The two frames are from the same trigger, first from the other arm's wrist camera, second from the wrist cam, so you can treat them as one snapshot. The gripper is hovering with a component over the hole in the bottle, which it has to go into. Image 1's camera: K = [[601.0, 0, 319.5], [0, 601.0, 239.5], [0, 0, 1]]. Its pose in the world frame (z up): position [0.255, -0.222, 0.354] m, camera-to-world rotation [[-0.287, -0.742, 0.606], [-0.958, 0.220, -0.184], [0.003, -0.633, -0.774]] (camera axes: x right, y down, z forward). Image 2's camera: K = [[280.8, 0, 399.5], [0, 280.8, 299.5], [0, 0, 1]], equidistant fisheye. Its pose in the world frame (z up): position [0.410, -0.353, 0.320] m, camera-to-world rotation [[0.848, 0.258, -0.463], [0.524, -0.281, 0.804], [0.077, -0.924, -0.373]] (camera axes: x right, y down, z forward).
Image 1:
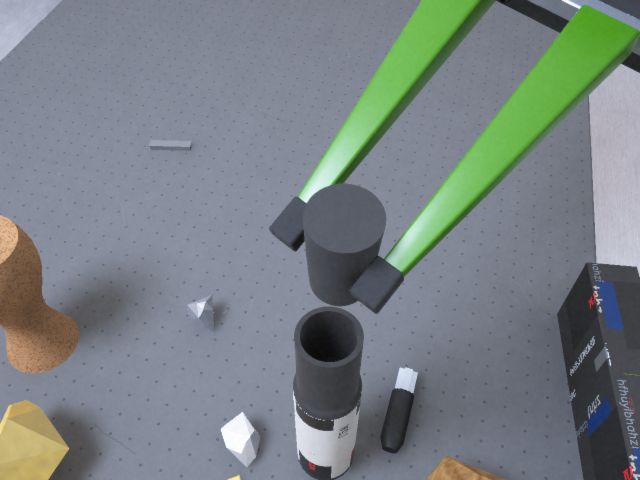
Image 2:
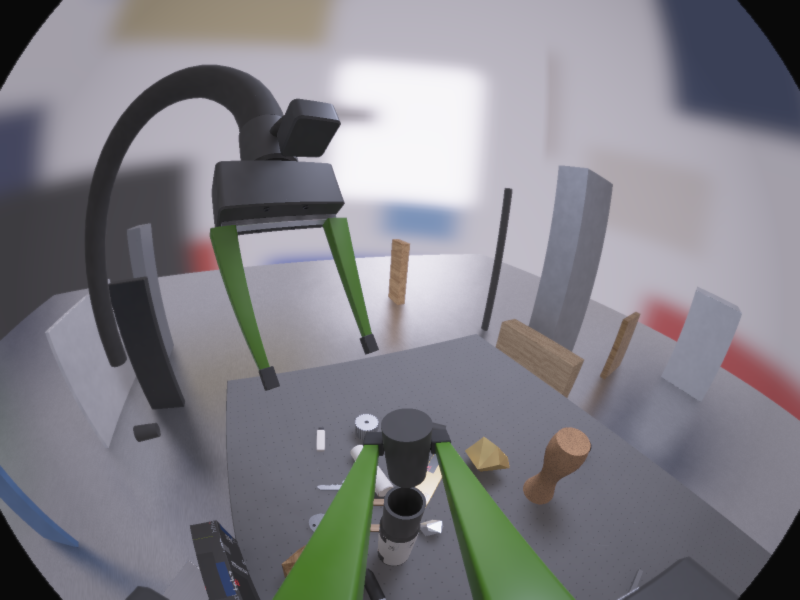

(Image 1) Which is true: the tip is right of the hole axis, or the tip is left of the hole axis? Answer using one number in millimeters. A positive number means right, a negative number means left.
3

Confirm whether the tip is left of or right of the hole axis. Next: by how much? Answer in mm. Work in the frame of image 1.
3 mm right

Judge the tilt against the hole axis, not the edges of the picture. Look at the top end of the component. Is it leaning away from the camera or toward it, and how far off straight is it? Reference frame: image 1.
Toward the camera, 8 degrees

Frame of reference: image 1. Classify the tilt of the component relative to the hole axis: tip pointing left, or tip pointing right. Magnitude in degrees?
1° left
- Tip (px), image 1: (339, 278)
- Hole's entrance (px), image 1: (329, 335)
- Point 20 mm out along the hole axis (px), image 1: (329, 309)
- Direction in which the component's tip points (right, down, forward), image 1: [-0.01, 0.52, 0.85]
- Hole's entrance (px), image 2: (405, 501)
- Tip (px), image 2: (407, 473)
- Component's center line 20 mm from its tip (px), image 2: (407, 451)
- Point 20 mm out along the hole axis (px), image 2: (408, 488)
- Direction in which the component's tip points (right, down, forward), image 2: [0.02, 0.96, 0.28]
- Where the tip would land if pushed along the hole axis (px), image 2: (401, 503)
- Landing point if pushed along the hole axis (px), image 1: (336, 336)
